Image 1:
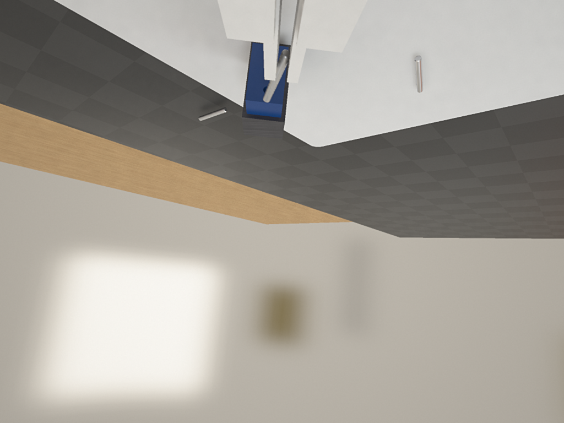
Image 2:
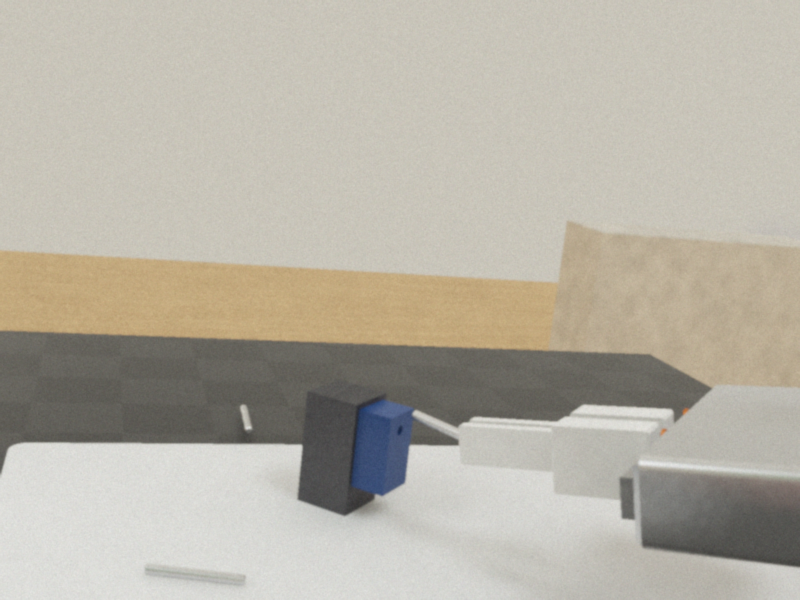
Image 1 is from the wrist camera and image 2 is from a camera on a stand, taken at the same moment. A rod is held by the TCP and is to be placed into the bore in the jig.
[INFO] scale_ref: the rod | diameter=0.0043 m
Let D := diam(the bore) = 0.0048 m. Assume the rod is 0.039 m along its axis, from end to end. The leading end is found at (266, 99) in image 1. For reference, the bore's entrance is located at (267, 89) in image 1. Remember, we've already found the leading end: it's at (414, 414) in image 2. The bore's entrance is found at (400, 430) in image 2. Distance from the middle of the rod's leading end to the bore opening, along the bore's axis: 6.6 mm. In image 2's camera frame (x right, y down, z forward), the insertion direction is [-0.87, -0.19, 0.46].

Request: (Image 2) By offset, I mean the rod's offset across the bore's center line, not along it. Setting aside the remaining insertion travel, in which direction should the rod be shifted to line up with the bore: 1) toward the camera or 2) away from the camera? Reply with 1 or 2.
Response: 2
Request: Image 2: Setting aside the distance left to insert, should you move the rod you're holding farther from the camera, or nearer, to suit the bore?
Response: Farther
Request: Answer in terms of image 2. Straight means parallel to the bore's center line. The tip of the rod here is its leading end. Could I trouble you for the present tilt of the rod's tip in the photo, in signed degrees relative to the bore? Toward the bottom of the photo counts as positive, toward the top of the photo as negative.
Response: -7°
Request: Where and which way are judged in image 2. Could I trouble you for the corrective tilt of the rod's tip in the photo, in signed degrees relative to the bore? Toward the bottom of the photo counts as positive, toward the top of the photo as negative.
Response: +7°
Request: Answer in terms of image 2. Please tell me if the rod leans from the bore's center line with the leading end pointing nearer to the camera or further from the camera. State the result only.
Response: Further
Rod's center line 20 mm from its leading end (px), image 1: (275, 78)
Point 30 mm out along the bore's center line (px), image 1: (268, 57)
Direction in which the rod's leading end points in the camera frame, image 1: [-0.27, 0.20, 0.94]
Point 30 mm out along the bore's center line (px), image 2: (458, 447)
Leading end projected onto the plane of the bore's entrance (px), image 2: (401, 411)
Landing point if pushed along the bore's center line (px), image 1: (266, 104)
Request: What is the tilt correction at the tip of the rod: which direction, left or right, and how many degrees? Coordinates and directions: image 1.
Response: Right, 12°
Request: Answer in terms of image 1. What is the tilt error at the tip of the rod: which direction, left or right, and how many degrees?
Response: Left, 12°
